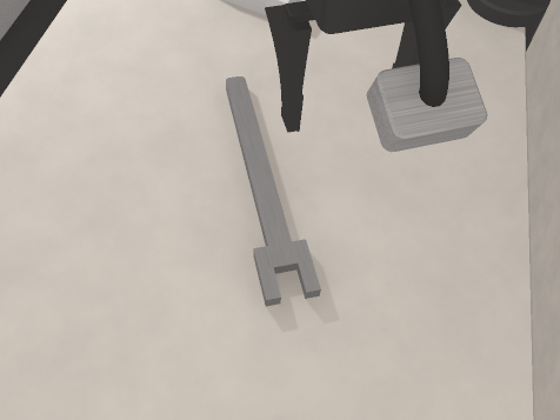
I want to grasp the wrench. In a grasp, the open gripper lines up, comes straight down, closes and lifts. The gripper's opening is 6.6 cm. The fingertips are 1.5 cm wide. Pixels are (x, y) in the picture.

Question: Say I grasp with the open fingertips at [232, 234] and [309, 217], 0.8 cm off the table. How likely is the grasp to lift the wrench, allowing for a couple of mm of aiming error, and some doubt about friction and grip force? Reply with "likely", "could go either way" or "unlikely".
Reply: could go either way
